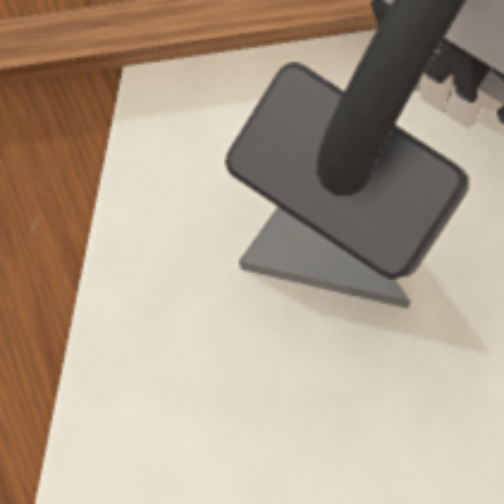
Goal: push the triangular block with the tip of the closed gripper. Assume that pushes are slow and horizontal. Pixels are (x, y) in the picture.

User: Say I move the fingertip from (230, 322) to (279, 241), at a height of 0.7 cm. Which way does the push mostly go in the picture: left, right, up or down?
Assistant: up

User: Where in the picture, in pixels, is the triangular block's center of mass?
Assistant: (319, 244)

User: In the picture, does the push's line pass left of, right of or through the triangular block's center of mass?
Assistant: Left of it

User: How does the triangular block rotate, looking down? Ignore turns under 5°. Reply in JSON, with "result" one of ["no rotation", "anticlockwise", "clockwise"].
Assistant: {"result": "clockwise"}
